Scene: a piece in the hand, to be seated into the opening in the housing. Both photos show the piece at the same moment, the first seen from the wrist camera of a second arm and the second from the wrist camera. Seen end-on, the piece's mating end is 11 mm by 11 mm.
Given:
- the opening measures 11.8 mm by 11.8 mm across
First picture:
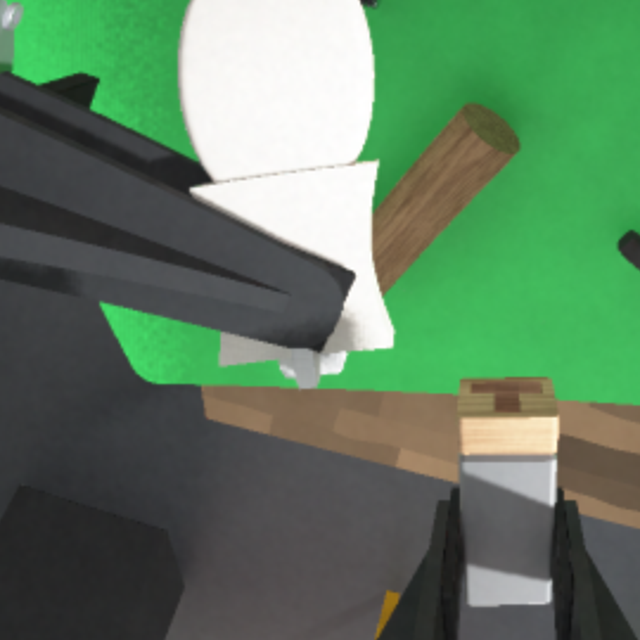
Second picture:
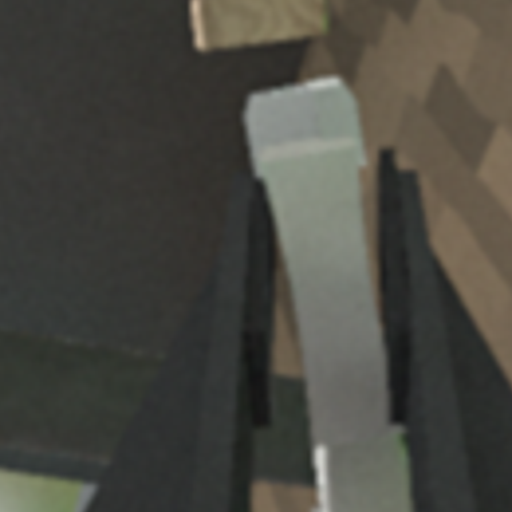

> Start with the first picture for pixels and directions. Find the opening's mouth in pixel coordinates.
(506, 396)
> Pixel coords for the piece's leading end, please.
(312, 378)
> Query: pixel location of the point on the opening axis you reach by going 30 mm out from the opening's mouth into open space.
(506, 212)
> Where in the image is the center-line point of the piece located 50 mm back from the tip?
(275, 66)
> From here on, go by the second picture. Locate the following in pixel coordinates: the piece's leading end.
(295, 88)
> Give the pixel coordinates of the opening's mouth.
(260, 38)
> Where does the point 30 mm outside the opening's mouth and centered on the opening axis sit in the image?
(289, 264)
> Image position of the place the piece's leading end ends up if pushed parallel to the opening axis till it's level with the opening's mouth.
(290, 50)
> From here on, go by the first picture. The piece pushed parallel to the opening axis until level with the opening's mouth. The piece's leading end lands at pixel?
(315, 399)
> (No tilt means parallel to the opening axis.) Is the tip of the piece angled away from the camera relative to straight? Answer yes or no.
no
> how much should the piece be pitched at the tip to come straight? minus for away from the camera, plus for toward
-3°
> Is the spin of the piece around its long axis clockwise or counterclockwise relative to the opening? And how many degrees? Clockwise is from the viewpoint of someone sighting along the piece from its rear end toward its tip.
Counterclockwise, 6°
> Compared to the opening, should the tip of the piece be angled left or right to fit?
Left.
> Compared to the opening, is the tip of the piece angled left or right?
Right.
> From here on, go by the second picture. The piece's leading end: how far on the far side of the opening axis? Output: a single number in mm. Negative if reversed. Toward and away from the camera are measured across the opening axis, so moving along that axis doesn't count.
-31.5
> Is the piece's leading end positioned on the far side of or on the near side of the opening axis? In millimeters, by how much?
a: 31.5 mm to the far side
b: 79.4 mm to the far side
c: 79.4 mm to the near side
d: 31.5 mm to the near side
d
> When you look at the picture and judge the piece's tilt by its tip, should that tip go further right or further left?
The tip should go further right.
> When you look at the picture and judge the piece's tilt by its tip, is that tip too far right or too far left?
The tip is too far left.
